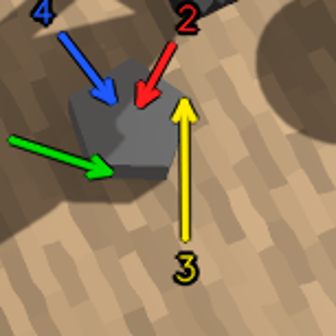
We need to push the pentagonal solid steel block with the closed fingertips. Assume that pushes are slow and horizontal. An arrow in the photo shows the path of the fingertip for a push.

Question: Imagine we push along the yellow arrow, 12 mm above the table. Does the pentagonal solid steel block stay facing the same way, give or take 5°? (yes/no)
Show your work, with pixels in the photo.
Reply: The push goes from [185, 238] to [184, 101].
In the photo, it goes mostly up.
The center of mass is at [129, 123].
The push's line passes right of the center of mass.
Pushing up, right of the center of mass, turns it counterclockwise.
Answer: no
